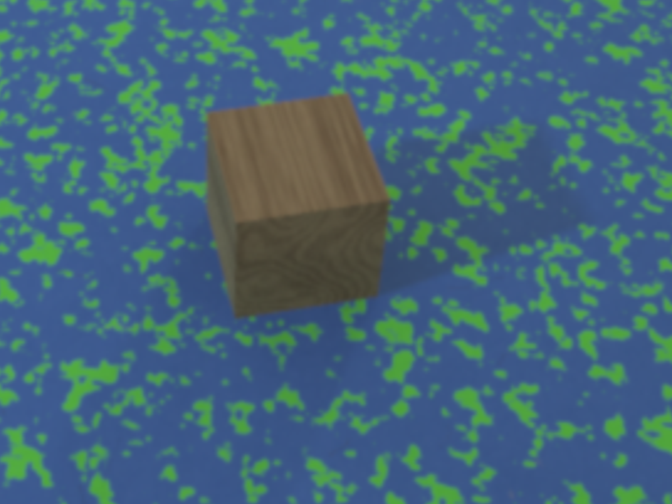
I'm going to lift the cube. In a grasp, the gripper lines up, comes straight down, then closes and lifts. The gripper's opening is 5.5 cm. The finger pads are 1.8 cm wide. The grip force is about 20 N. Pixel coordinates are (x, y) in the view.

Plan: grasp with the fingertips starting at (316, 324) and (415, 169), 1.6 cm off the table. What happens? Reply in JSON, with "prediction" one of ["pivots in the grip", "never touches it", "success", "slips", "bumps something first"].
{"prediction": "slips"}
